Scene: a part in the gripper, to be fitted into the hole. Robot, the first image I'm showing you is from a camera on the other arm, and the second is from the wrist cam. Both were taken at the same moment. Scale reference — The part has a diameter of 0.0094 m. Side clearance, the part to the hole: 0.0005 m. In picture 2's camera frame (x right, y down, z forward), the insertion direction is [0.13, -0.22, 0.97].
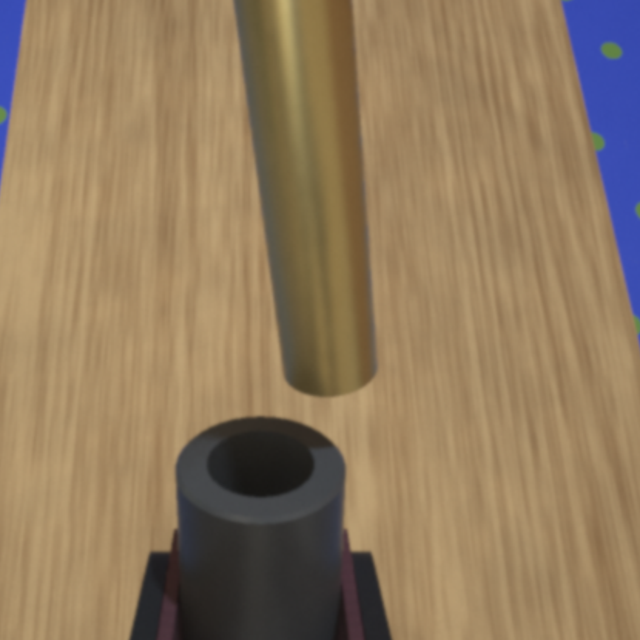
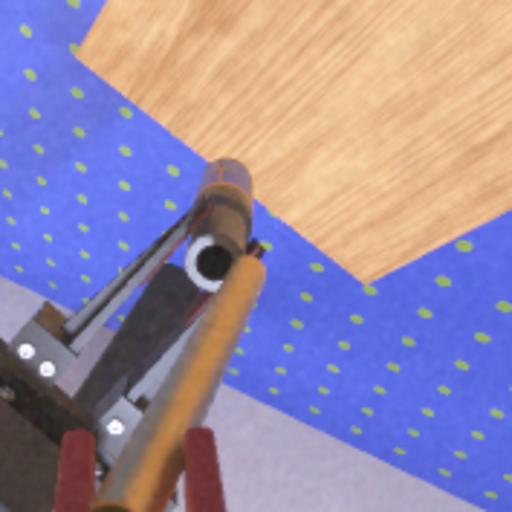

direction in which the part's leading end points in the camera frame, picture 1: [0.12, 0.87, 0.48]
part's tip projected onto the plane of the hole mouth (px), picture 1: (327, 427)
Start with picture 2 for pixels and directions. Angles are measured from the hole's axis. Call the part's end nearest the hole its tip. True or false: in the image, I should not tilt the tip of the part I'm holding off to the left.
False
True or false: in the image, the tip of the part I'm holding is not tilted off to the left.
True
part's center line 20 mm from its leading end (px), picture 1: (311, 183)
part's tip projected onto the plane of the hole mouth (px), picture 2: (248, 264)
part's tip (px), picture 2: (248, 273)
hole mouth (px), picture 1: (260, 462)
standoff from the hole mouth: 0.71 cm
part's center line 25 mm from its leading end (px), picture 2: (230, 307)
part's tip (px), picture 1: (330, 366)
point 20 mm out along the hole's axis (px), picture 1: (260, 272)
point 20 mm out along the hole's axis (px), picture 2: (210, 288)
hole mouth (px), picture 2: (214, 263)
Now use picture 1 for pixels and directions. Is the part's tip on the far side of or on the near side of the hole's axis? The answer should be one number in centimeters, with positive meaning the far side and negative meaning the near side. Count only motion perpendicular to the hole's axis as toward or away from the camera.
0.61
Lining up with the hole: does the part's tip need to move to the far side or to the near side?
near side
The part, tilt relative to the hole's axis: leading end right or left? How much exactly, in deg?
7° right
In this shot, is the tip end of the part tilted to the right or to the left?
It's tilted to the right.
